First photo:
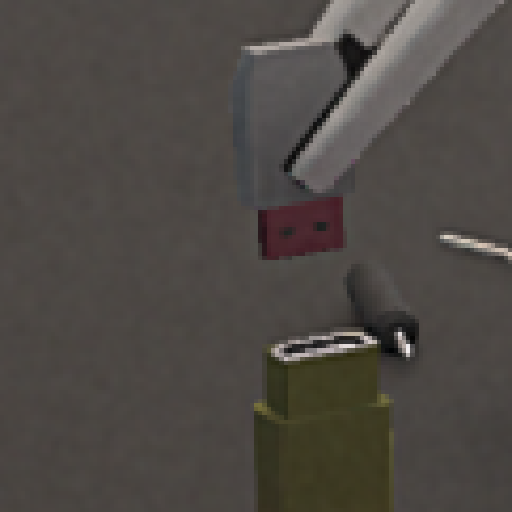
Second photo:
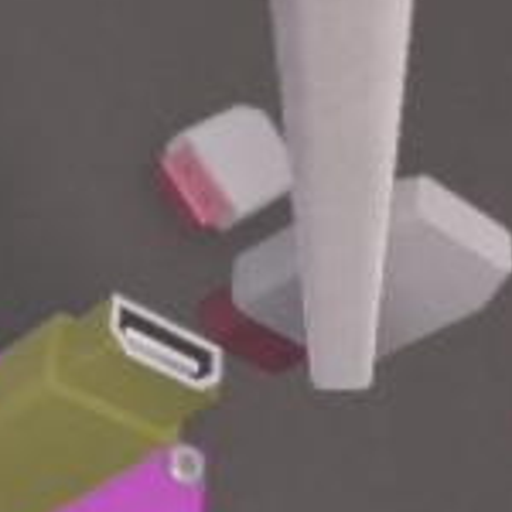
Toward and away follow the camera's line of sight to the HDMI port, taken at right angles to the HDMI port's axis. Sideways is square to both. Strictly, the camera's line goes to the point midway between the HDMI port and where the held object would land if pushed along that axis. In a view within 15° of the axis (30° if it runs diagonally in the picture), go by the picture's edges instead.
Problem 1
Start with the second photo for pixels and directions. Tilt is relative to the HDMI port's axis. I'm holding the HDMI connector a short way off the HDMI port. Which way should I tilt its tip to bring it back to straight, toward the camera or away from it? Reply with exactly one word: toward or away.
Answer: toward
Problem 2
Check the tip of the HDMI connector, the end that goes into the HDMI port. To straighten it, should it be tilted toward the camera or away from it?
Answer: Toward the camera
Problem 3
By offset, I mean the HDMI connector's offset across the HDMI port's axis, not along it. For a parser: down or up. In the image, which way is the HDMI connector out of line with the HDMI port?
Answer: down
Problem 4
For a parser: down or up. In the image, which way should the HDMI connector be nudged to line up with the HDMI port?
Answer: up
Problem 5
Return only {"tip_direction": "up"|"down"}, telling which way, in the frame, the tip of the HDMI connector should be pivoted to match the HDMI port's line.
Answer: {"tip_direction": "down"}
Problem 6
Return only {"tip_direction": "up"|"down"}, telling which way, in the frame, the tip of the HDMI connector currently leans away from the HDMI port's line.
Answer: {"tip_direction": "up"}
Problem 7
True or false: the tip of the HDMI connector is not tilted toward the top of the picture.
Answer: False
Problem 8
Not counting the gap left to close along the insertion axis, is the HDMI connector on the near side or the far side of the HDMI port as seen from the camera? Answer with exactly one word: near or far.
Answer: near
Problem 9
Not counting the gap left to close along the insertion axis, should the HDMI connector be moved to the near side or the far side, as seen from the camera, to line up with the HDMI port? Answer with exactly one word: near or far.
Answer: far
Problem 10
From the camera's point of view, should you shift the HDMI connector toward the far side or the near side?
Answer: The far side
